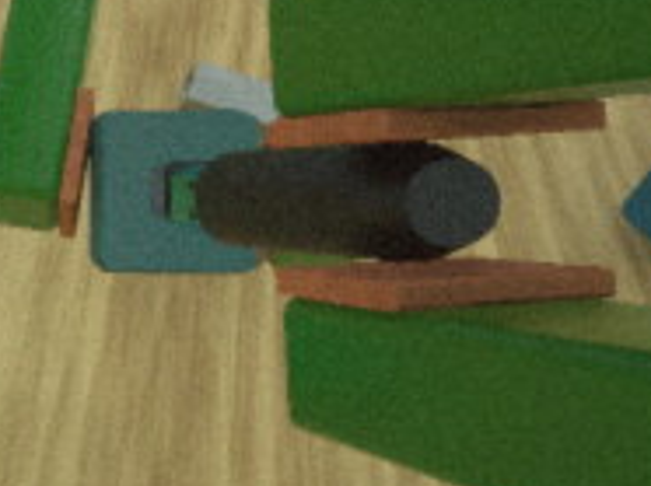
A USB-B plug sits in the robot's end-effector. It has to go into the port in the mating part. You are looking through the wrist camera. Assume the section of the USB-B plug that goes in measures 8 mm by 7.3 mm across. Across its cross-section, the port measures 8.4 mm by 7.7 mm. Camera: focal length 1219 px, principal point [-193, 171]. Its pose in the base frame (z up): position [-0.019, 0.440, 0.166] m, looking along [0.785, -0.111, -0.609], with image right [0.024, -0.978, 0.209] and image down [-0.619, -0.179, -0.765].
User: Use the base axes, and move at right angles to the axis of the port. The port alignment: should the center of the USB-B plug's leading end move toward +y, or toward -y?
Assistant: +y

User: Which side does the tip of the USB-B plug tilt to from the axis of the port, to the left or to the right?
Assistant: Left

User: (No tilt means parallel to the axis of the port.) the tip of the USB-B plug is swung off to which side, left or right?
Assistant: left

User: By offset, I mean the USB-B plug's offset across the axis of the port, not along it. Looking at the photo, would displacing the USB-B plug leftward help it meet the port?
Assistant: Yes

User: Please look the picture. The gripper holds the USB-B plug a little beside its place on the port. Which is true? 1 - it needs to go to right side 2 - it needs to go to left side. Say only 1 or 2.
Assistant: 2

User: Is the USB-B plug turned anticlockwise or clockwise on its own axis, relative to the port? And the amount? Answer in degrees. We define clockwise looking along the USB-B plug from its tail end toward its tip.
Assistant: Anticlockwise, 3 degrees

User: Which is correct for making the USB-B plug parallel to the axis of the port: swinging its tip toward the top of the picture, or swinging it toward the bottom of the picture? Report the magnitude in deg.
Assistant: 0 degrees

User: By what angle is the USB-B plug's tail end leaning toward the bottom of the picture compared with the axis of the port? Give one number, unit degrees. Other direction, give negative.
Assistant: 0

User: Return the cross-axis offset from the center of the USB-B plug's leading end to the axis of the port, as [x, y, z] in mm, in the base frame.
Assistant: [0.6, 1.1, 0.2]

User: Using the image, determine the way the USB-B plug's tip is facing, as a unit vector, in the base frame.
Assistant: [0.77, 0.01, -0.64]
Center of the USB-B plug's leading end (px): [198, 197]
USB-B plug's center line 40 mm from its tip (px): [393, 201]
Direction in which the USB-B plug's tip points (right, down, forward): [-0.13, 0.01, 0.99]

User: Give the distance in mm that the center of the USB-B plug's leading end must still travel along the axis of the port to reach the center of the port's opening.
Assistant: Can't tell exactly when looking along the axis: about 9 to 27 mm. A side view would settle it.
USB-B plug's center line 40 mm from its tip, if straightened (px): [245, 199]
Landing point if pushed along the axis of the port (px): [188, 197]
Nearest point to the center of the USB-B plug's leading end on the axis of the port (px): [189, 191]
